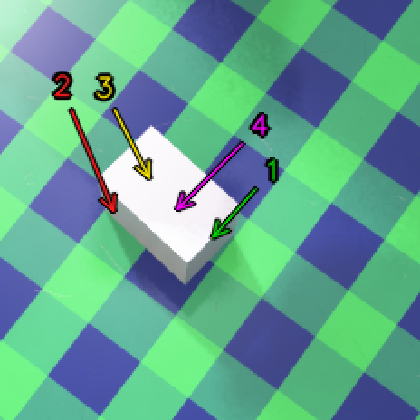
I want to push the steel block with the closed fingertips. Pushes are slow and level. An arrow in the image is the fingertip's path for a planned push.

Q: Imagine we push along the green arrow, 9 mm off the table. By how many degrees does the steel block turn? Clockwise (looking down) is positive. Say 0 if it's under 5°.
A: 25
